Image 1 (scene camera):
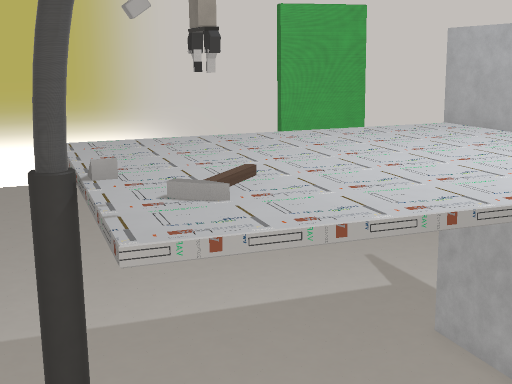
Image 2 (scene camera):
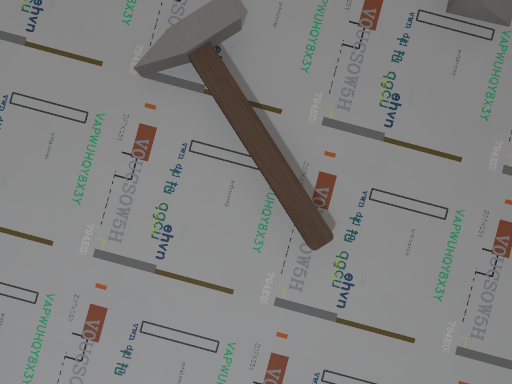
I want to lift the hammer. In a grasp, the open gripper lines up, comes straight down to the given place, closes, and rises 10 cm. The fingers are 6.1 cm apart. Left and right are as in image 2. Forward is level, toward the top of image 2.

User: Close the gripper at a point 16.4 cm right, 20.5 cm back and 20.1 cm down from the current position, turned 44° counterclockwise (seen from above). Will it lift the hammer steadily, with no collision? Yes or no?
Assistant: No
